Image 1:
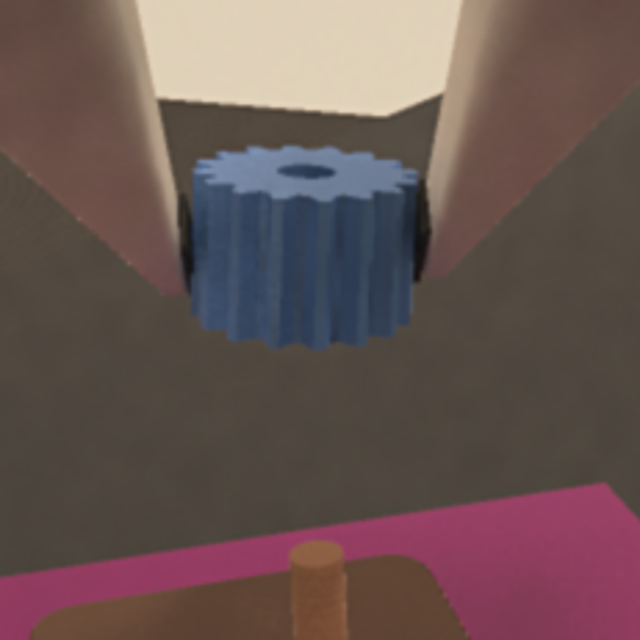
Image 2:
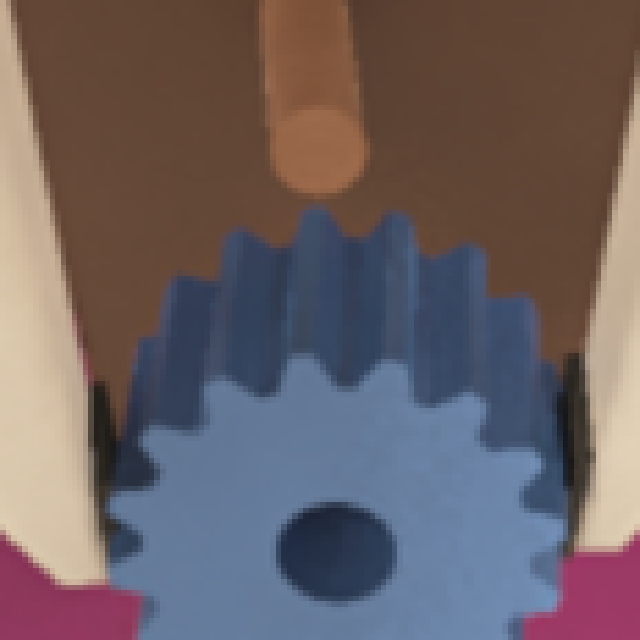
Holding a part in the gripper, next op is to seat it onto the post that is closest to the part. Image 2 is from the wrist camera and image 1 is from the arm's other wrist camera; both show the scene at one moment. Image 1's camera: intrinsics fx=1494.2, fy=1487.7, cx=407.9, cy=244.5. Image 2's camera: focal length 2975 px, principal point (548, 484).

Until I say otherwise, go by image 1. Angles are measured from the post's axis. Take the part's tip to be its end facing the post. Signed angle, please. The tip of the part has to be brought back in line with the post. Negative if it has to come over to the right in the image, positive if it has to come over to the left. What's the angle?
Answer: -5°
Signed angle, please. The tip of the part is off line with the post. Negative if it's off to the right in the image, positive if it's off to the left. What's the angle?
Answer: 5°
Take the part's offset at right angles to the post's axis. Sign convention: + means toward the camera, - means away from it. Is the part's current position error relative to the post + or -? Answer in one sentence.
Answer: The error is -.
